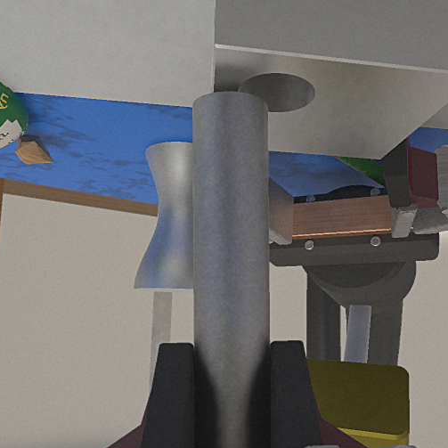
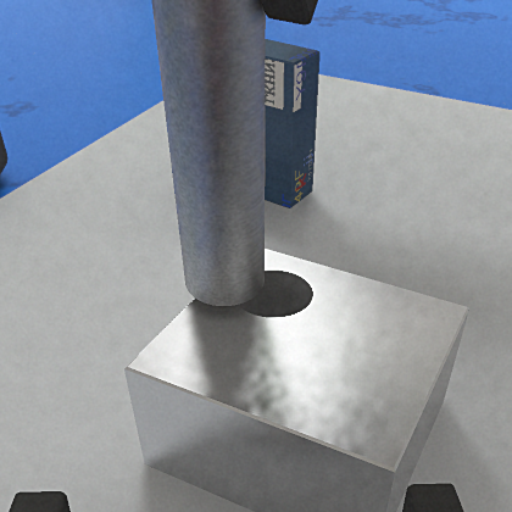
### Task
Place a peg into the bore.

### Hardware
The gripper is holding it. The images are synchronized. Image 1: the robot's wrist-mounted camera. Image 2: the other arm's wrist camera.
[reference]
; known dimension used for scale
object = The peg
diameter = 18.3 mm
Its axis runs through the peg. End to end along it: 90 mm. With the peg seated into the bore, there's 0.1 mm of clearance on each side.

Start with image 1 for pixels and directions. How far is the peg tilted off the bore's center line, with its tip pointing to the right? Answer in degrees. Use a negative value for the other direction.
-2
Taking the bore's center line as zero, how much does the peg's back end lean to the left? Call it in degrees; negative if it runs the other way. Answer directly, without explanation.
-2
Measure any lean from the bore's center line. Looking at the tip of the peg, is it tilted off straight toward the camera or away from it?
Toward
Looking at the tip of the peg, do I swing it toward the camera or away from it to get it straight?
Away
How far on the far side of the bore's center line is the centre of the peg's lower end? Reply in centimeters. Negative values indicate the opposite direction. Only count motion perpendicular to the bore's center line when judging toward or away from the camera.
+0.25
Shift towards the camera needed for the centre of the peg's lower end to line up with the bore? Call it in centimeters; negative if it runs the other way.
+0.25
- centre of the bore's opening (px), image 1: [276, 94]
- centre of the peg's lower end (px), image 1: [230, 107]
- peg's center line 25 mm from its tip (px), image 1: [231, 209]
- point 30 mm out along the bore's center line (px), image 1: [273, 217]
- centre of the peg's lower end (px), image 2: [224, 279]
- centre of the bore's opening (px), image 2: [273, 292]
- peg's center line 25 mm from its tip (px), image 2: [219, 183]
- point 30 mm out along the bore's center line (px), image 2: [274, 171]
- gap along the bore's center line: 0.26 cm
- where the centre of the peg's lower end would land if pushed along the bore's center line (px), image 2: [225, 288]
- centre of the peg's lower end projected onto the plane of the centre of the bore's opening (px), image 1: [230, 97]
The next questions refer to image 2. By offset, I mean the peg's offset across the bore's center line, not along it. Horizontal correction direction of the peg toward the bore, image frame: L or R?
R
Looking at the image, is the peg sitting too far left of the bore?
Yes
